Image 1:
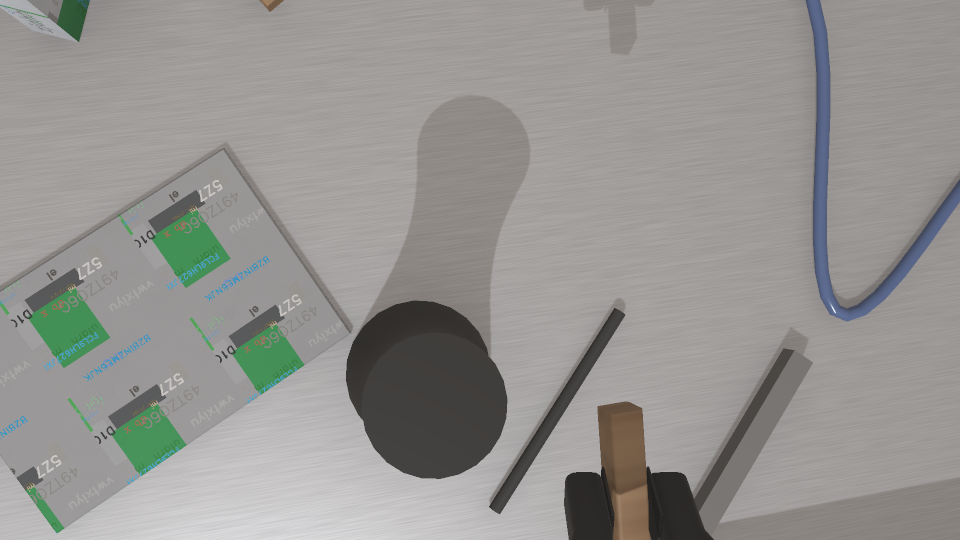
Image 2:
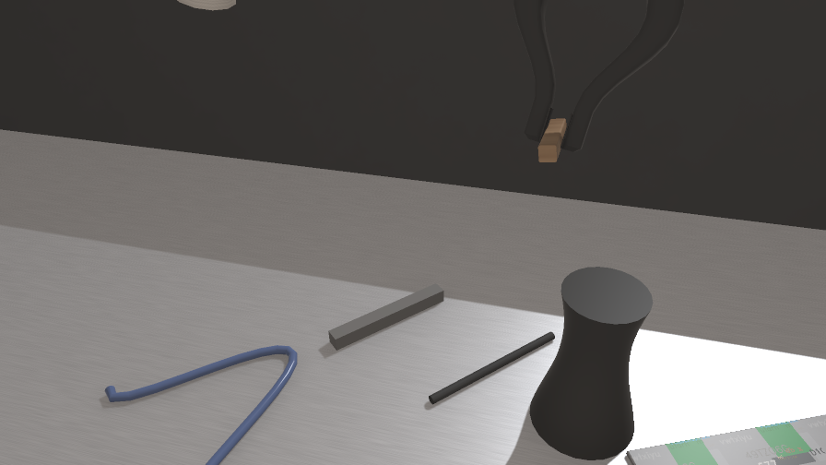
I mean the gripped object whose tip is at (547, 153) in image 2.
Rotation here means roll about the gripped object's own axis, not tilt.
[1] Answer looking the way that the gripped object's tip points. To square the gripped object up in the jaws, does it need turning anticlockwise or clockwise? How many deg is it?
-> 17° anticlockwise
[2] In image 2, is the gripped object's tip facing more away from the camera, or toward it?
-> toward
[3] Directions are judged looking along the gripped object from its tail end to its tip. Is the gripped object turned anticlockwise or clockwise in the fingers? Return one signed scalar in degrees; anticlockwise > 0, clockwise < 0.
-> -17
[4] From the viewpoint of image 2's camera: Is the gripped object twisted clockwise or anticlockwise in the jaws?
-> anticlockwise
